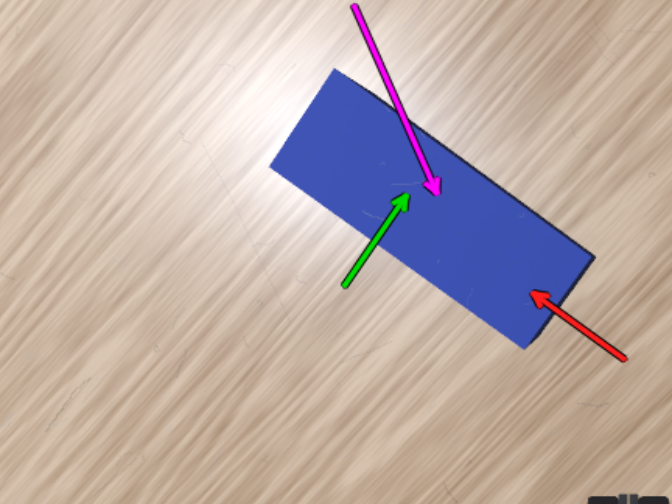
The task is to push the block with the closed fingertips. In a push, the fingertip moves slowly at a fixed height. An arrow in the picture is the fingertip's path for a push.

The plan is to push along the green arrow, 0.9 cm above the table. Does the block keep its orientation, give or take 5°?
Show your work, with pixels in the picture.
The push goes from (344, 285) to (406, 196).
In the picture, it goes mostly up.
The center of mass is at (446, 215). Projected to the push's height, it's at (450, 216).
The push's line passes left of the center of mass.
Pushing up, left of the center of mass, turns it clockwise.
Answer: No.
